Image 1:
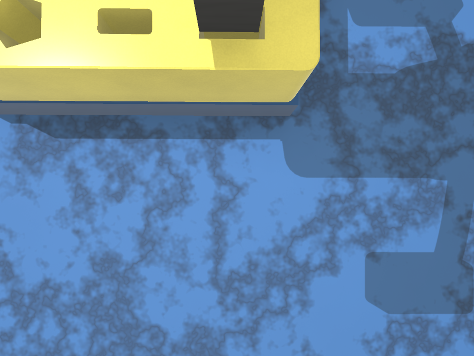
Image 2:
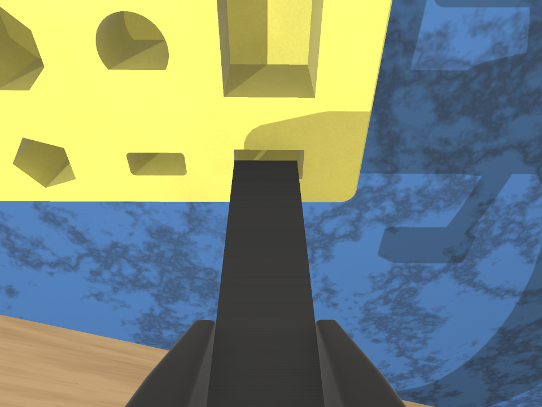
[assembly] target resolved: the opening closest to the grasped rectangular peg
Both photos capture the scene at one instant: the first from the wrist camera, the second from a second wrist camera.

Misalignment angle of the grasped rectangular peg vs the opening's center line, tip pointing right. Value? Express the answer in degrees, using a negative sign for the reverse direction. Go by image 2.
0
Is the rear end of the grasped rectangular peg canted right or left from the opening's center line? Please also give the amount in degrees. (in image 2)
0°
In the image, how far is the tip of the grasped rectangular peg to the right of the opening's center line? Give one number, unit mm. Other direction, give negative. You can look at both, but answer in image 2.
-1
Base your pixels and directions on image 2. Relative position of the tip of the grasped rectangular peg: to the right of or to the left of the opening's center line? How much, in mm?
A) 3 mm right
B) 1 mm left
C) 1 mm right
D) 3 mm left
B
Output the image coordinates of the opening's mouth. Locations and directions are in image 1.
(231, 22)
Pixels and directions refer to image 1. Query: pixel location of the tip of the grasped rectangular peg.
(228, 20)
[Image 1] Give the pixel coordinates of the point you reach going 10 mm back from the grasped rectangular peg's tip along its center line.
(228, 5)
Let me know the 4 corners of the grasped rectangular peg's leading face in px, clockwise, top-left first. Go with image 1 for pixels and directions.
(201, 8), (256, 9), (256, 31), (201, 30)
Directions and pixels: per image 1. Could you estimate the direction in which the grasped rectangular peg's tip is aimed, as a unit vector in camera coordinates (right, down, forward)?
[-0.02, 0.04, 1.00]
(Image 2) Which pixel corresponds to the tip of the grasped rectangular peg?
(265, 170)
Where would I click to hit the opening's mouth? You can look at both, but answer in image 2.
(268, 164)
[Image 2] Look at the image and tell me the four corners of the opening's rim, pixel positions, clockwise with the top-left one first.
(233, 149), (304, 149), (302, 179), (235, 178)
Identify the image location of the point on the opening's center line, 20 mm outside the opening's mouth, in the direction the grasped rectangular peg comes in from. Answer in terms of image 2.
(269, 198)
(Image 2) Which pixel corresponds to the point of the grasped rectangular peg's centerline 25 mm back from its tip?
(265, 216)
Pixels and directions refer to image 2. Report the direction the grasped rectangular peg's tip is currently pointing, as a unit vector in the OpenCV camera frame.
[-0.01, -0.64, 0.77]
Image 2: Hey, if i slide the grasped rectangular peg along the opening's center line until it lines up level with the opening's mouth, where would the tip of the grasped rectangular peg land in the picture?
(265, 166)
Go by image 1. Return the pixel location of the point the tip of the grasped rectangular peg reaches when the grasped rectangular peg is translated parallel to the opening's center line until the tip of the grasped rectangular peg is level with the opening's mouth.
(228, 23)
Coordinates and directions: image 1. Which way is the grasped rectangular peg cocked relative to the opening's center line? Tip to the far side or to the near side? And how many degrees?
0°
